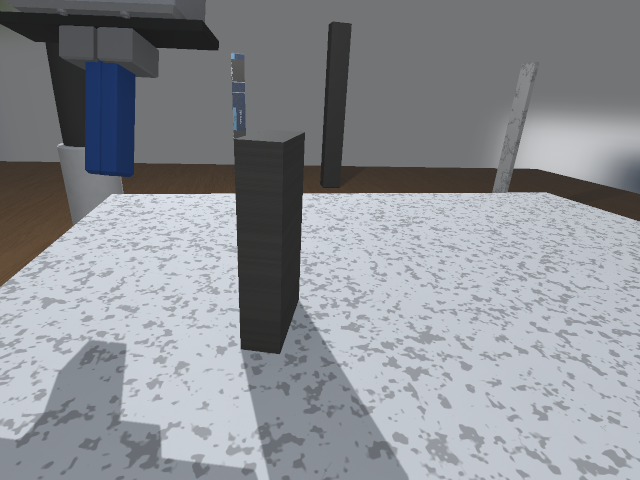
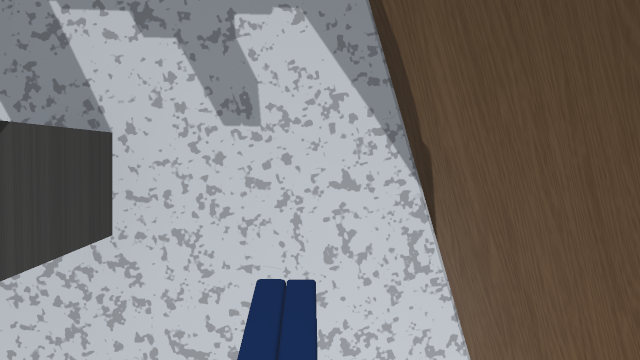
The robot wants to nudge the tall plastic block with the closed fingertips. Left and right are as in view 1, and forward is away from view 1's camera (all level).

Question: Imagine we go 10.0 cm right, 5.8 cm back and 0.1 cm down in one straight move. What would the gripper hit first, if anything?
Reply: The tall plastic block
